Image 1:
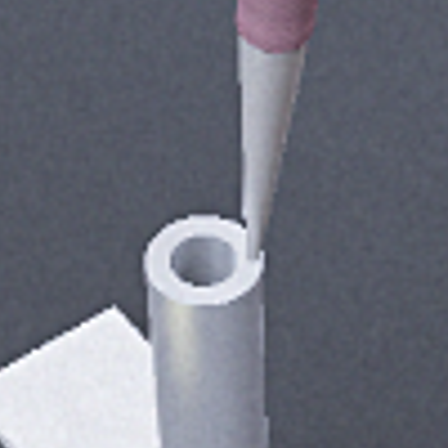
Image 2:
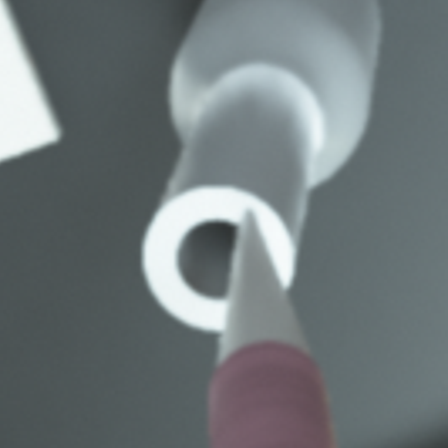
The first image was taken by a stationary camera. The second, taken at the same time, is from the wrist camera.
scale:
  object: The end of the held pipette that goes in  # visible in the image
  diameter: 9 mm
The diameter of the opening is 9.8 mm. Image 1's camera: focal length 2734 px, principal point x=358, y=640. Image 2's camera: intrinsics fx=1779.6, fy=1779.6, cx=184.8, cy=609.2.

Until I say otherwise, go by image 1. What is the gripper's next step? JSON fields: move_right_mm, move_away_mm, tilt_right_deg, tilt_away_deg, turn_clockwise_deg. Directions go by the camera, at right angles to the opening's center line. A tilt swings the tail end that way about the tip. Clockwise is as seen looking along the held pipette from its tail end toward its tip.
{"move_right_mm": -7.0, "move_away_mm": 2.0, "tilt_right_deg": -4, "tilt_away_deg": 7, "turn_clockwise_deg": 0}
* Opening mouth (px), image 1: x=203, y=260
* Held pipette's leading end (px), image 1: x=253, y=257
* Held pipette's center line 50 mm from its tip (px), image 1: x=275, y=25
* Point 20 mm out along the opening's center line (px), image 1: x=199, y=162
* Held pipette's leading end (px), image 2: x=248, y=215
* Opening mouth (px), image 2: x=218, y=260
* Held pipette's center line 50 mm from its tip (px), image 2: x=267, y=392
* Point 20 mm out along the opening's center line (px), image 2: x=196, y=329
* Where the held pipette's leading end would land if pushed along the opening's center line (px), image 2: x=251, y=207
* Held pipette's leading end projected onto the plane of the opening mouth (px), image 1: x=253, y=270
